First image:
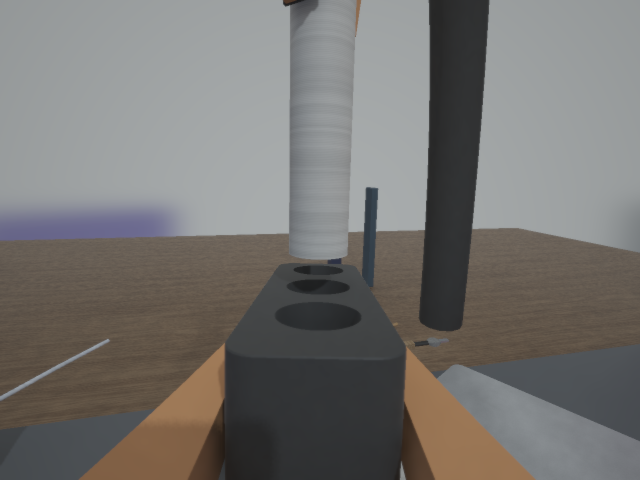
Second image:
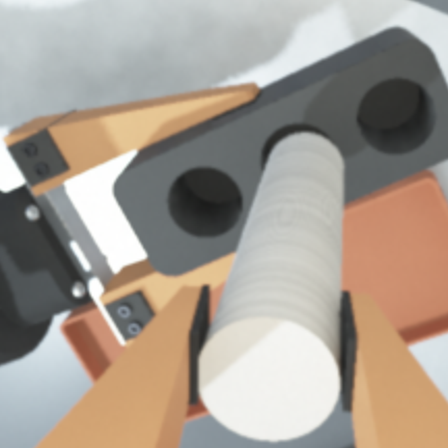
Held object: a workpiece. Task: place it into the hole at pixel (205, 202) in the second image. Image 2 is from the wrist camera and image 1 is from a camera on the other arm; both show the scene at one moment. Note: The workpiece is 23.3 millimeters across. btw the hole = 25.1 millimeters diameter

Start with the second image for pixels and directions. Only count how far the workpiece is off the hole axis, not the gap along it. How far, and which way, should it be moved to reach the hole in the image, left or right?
28.9 mm left
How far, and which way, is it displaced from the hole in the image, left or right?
28.9 mm right
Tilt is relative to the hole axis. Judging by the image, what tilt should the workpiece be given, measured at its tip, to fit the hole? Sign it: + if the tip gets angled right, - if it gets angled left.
-3°
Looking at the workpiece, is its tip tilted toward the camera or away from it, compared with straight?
toward
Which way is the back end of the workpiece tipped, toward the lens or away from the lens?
Away from the lens
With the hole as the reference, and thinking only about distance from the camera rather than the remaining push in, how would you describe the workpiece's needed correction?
Further from the camera
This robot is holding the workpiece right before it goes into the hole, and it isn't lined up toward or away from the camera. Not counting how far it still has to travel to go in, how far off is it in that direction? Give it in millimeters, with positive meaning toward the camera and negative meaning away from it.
+22.6 mm
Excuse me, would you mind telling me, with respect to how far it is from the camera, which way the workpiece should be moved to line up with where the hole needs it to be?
Farther from the camera
